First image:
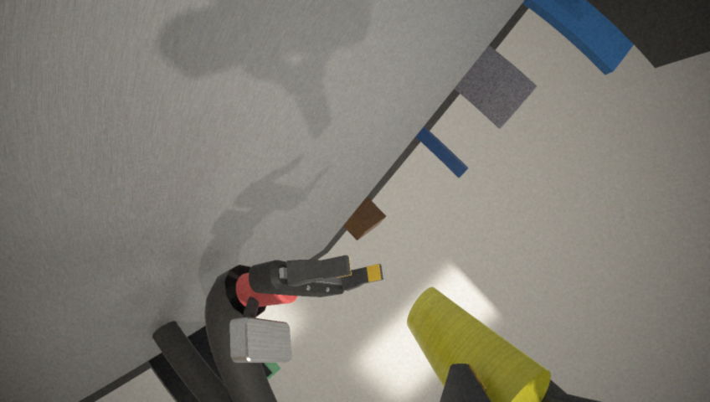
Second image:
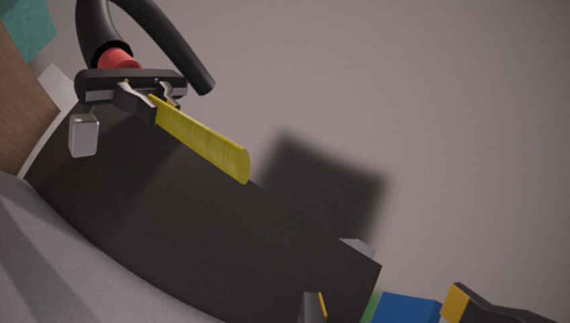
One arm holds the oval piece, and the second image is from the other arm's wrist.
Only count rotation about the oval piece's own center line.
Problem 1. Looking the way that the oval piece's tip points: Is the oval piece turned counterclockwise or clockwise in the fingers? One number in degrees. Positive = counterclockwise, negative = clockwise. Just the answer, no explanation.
-25
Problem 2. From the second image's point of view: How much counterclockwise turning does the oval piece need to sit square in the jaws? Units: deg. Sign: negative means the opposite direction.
-25
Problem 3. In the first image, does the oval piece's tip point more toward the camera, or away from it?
Away
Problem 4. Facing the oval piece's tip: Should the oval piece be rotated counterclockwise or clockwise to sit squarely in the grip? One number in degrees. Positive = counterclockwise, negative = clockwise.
-25
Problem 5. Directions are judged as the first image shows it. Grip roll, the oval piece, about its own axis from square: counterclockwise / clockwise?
Clockwise
